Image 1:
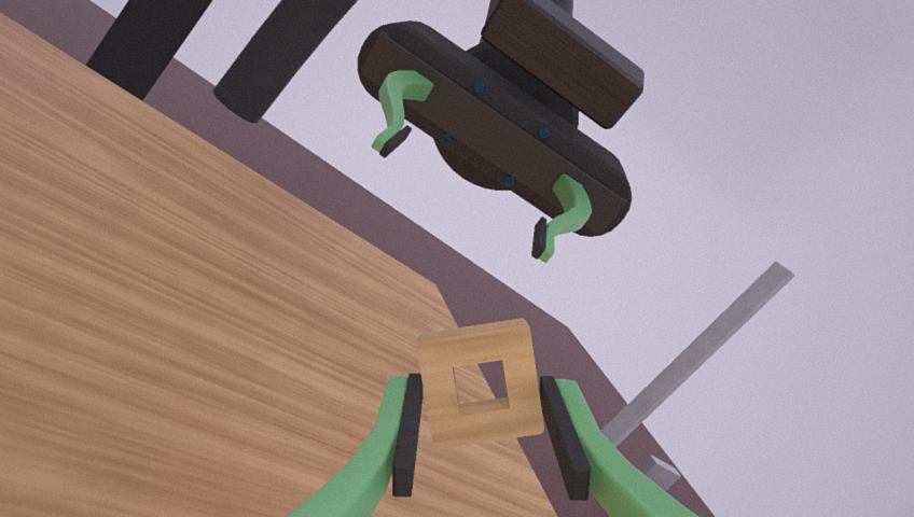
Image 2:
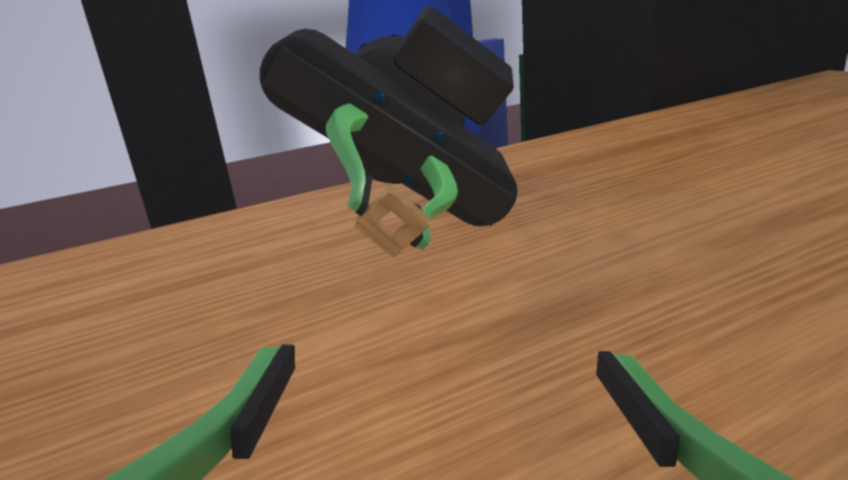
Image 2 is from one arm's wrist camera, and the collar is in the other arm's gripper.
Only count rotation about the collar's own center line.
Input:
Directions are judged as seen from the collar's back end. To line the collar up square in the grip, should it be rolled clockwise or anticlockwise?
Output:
Clockwise

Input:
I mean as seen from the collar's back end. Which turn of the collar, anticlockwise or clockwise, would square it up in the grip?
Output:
Clockwise
